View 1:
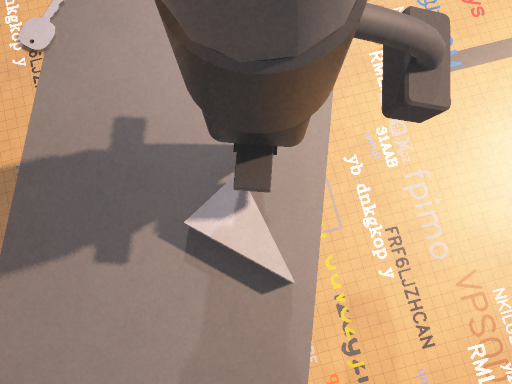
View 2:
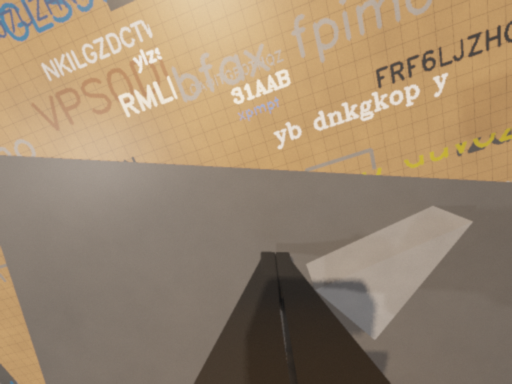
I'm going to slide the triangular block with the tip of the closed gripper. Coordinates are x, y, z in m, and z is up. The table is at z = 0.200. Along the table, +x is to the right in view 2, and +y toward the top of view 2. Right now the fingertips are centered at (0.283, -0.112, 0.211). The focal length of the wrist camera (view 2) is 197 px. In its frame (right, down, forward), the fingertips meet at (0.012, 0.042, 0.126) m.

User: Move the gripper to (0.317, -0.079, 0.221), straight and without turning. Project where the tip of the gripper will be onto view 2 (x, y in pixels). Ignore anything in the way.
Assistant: (341, 214)

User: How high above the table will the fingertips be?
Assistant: 0.021 m

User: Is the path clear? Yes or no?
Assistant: Yes

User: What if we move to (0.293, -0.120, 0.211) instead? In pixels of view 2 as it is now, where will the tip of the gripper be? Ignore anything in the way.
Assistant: (289, 267)
